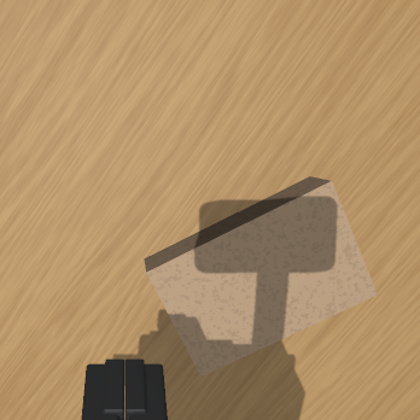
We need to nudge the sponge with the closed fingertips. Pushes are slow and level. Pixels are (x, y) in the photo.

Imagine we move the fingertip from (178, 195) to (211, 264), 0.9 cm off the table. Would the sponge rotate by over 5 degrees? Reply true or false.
true
